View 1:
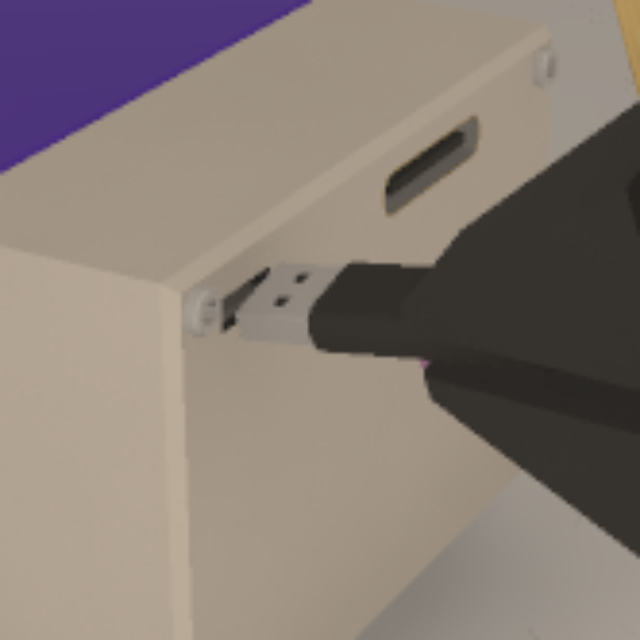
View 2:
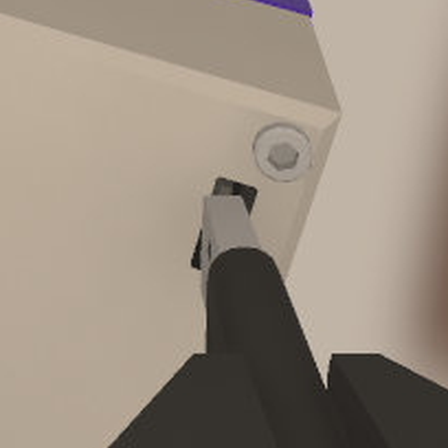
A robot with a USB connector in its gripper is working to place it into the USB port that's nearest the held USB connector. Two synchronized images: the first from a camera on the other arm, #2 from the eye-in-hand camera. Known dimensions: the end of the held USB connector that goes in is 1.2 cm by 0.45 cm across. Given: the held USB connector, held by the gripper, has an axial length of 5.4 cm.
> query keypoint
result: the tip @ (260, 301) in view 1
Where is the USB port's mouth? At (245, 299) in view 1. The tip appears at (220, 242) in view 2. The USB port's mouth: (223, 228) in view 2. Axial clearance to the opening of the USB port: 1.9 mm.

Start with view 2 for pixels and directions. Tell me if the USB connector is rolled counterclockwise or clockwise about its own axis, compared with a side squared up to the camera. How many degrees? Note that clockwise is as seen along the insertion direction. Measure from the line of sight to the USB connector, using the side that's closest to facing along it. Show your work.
Across its tip, its midline runs from (201, 242) to (240, 242)
Square to the camera, that would run from (202, 247) to (239, 237)
So it's rolled about 17° clockwise
Answer: clockwise, 17°
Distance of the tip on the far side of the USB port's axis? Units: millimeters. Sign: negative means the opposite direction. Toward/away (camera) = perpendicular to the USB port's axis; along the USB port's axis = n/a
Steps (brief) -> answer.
View 2: tip at (220, 242), USB port at (223, 228)
View 1: tip at (260, 301), USB port at (245, 299)
Let g be the gap along the axis, d the offset away from view 2's camera, and s the offset to the right in view 2
s ≈ -0.3 mm
In view 2 it looks 1.5 mm out along the axis: 0.51 g + 0.86 d = 1.5
In view 1 it looks 2.0 mm out along the axis: 0.87 g + 0.35 d - 0.34 s = 2.0
Solving: g = 1.9 mm, d = 0.6 mm
Answer: 0.6
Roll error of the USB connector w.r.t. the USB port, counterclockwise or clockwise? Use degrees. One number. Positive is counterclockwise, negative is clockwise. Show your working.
Across its tip, its midline runs from (201, 242) to (240, 242)
Matched to the USB port, that would run from (202, 238) to (239, 246)
So it's rolled about 14° counterclockwise
Answer: 14
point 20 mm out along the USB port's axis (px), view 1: (376, 330)
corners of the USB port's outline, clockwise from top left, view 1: (220, 300), (269, 265), (270, 298), (221, 334)
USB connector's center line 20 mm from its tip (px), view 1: (386, 309)
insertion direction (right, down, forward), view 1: [-0.91, -0.17, 0.39]
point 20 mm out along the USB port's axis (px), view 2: (221, 342)
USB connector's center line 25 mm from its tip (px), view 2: (269, 407)
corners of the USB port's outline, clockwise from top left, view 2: (217, 175), (258, 188), (229, 279), (189, 266)
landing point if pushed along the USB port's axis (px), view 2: (220, 233)
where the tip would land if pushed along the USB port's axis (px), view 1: (248, 298)
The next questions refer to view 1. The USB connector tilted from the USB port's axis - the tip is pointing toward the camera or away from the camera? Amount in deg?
away, 7°
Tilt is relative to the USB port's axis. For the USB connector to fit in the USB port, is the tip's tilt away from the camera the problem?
Yes
